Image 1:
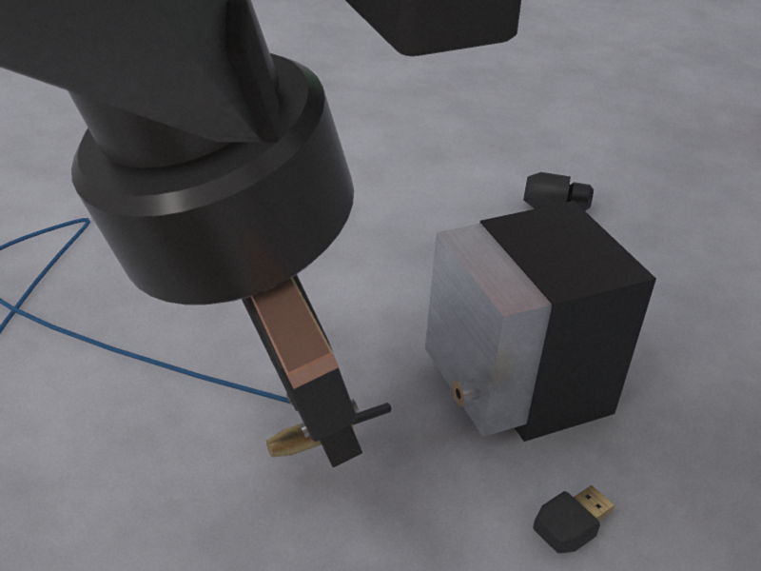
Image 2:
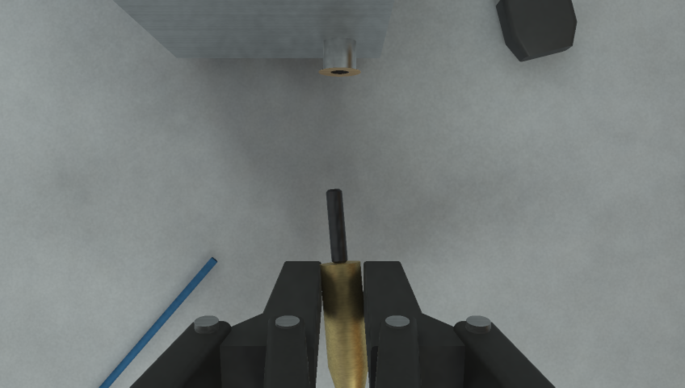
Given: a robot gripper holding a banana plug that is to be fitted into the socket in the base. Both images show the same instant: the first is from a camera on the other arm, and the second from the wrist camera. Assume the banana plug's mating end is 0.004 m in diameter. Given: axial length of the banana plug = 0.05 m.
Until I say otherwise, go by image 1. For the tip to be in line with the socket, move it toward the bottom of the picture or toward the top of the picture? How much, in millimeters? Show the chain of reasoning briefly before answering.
Tip at (389,406), socket at (458,393)
Gap along the axis ≈ 29.0 mm
Pushed straight in, it lands at (457,388)
Its miss has a component of 5.4 px toward the top of the picture
Scale that way ≈ 2.54 px/mm
Offset = 5.4 / 2.54 = 2.1 mm
Answer: Down, 2.1 mm

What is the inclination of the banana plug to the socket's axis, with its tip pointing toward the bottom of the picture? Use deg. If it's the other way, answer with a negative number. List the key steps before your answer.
Tip at (389,406)
30 mm back along its center line: (318,431)
If it were straight, that would be at (316,427)
The difference has a component of 4.8 px toward the bottom of the picture
At about 2.7 px/mm, that's 4.8 / 2.7 = 1.8 mm
Its back end leans asin(1.8 / 30) = 3° that way, so its tip points toward the top of the picture
Answer: -3

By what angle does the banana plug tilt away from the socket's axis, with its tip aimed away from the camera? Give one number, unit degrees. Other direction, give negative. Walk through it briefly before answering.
If it were straight, the banana plug would be seen about 72° from end-on
It's seen about 69° from end-on
Its back end leans 72 - 69 = 3° nearer to the camera, so its tip points further from the camera
Answer: +3
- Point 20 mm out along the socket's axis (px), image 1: (412,406)
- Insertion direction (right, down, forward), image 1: [0.93, -0.21, 0.32]
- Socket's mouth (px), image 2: (339,72)
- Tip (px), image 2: (333,189)
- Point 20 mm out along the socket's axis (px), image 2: (339,152)
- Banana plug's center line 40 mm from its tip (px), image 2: (347,353)
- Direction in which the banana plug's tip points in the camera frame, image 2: [-0.08, -1.00, 0.03]
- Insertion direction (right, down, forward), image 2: [0.00, -1.00, 0.02]
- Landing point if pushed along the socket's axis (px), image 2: (333,70)

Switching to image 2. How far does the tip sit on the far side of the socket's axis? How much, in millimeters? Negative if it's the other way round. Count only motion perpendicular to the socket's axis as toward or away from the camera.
-1.5
